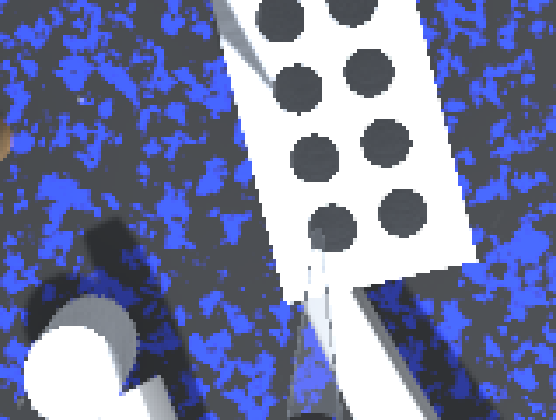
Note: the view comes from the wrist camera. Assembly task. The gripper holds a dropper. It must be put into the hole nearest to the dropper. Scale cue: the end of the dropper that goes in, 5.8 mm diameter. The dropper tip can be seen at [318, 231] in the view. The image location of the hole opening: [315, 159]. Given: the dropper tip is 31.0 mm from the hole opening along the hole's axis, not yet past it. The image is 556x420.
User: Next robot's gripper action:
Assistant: It's lined up and straight, so push it straight in.
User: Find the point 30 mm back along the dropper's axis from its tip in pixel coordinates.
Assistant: [315, 348]
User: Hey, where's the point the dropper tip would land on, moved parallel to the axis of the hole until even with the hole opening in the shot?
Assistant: [320, 153]
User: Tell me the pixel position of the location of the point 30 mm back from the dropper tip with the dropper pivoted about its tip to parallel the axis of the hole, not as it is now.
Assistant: [315, 348]
